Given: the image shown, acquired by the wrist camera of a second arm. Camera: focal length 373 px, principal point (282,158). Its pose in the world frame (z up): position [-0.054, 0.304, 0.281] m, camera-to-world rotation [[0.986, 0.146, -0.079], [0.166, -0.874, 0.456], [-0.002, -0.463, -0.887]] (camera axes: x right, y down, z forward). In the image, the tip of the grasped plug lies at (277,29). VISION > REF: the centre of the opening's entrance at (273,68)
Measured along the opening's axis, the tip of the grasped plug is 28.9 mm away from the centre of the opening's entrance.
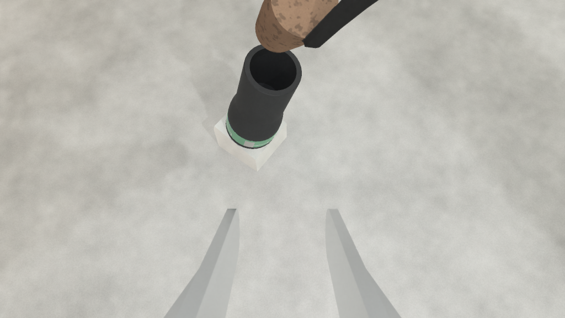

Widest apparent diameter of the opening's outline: 48 px
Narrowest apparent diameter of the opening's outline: 41 px
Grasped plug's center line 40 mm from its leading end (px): (303,3)
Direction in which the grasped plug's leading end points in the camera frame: [-0.29, -0.06, 0.96]
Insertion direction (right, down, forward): [-0.23, 0.30, 0.93]
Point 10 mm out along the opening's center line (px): (277,59)
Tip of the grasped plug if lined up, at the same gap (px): (284,39)
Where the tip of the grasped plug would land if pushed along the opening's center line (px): (266,60)
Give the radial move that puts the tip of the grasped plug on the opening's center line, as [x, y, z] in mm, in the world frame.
[4.8, -4.3, -1.8]
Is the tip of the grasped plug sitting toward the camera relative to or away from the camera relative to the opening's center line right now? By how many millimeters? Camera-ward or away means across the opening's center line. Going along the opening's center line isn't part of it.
Away, 3.8 mm
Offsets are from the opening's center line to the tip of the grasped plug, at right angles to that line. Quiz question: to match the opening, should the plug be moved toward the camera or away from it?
Toward it
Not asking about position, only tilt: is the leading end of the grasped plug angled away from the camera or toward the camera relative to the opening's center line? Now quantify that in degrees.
Away, 18 degrees
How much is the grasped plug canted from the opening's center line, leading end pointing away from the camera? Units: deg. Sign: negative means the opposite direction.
18
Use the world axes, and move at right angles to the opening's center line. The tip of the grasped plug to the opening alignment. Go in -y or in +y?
-y
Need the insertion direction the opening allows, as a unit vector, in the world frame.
[-0.25, 0.13, -0.96]
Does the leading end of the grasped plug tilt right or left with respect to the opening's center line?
Left
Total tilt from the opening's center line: 21 degrees
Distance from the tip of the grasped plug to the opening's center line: 6.7 mm
